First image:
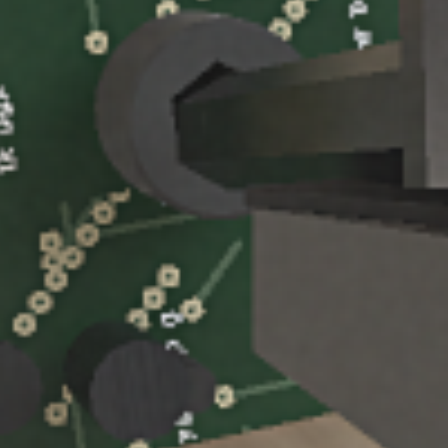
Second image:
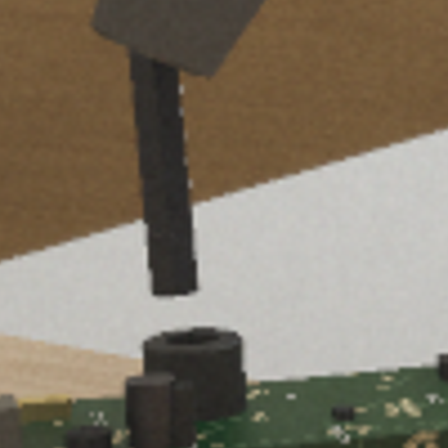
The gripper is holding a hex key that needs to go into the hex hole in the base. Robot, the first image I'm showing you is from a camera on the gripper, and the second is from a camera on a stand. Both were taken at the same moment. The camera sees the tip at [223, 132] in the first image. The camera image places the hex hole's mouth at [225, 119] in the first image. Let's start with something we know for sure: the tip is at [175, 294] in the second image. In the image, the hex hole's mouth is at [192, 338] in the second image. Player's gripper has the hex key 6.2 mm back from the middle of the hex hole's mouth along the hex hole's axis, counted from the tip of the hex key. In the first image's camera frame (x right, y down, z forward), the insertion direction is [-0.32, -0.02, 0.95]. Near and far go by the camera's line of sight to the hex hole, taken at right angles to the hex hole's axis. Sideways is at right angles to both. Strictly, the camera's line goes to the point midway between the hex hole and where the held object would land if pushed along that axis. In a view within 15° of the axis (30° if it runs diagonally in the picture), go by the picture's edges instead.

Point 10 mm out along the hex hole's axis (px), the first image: [265, 134]
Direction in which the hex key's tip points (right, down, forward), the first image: [-0.29, 0.10, 0.95]
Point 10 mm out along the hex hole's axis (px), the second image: [186, 264]
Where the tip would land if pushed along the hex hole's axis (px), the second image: [178, 340]
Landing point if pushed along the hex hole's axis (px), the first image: [199, 123]
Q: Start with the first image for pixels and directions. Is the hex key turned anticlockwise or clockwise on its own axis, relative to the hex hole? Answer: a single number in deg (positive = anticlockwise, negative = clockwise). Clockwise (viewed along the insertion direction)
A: -9.0
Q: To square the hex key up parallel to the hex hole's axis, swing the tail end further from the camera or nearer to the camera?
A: Further
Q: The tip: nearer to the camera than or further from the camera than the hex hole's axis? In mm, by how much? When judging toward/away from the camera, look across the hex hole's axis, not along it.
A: Nearer, 1.5 mm
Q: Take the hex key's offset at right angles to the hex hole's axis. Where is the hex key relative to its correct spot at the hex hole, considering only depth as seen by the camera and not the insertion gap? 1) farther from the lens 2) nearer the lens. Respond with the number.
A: 2
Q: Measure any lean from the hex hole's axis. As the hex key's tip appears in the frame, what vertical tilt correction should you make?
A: Tip tilted up
